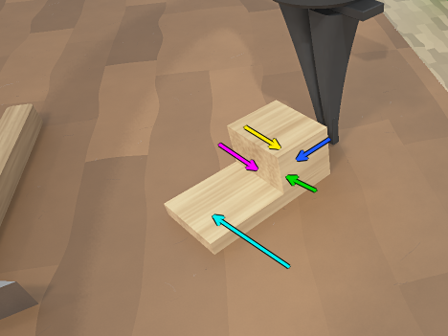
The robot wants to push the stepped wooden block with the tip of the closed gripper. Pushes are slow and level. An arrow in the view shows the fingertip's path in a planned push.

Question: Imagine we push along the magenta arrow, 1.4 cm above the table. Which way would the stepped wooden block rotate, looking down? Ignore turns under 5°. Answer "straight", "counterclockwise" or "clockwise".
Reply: counterclockwise
